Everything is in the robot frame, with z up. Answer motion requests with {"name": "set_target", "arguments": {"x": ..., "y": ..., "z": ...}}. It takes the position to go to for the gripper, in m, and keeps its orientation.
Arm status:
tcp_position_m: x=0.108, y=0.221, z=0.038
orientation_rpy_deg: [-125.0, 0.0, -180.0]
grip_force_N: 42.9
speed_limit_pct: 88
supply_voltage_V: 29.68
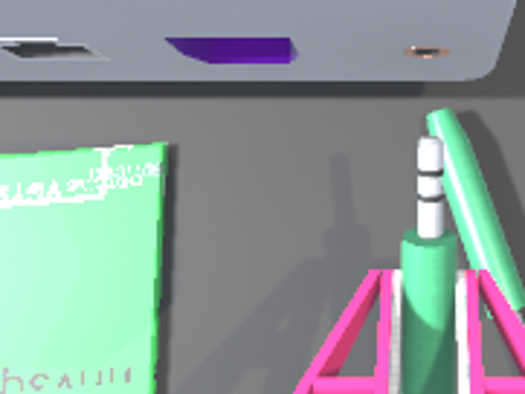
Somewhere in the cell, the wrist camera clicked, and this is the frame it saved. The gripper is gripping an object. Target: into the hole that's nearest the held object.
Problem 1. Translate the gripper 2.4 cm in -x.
{"name": "set_target", "arguments": {"x": 0.084, "y": 0.221, "z": 0.038}}
